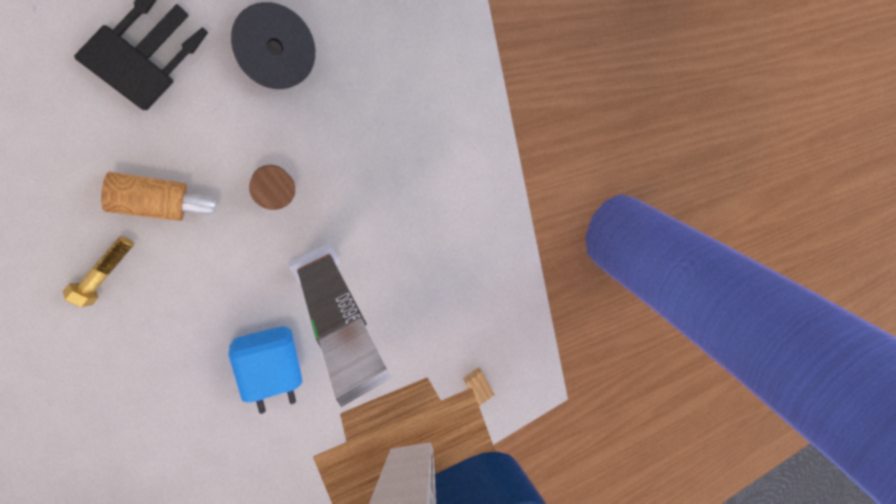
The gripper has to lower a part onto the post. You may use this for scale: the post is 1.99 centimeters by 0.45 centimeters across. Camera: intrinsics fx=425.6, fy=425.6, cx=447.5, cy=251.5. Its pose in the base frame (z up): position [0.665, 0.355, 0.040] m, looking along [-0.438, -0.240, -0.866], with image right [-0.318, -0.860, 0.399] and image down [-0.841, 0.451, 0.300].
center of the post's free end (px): (364, 388)
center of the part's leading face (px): (389, 410)
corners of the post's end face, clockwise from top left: (335, 398), (387, 369), (391, 377), (341, 407)
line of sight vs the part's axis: 41°
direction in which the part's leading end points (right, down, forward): [-0.37, -0.32, 0.87]
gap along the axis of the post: 17 mm
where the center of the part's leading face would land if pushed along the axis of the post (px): (376, 381)
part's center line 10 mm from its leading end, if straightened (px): (399, 431)
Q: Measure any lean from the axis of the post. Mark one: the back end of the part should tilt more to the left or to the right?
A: right
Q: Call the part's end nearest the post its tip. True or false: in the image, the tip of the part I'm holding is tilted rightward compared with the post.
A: True
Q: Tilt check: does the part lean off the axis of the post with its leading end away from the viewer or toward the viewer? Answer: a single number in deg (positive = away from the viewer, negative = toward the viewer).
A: 0
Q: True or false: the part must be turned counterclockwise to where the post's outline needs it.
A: True
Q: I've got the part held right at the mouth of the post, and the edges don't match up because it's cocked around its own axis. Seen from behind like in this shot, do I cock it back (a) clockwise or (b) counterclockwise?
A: b
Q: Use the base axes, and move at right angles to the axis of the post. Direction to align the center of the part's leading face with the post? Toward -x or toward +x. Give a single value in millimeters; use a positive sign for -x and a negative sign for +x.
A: 0
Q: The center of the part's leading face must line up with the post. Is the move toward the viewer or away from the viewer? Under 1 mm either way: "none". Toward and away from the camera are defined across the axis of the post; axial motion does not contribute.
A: none
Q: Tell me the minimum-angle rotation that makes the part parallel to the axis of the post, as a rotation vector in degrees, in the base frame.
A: [2, 0, 0]
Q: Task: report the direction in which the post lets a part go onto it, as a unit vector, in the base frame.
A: [0.00, 0.00, -1.00]
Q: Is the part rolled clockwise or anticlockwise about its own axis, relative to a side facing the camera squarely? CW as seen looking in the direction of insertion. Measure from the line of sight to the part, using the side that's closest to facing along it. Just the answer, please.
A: clockwise
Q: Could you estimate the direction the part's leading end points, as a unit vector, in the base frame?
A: [0.00, -0.03, -1.00]
